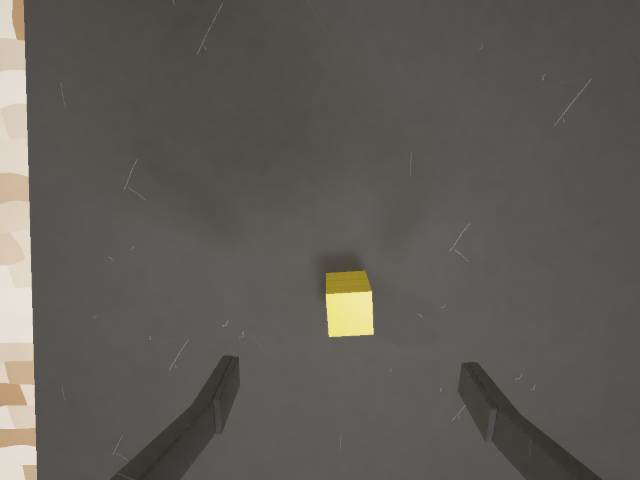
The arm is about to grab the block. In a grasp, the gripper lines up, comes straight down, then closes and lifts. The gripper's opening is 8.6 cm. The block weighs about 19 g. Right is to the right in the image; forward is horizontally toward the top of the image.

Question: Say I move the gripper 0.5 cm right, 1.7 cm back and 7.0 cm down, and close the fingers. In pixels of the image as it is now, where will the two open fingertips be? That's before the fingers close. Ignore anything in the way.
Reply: (278, 324) and (421, 327)

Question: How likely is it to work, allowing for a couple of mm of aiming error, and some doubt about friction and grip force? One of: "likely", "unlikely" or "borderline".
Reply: borderline
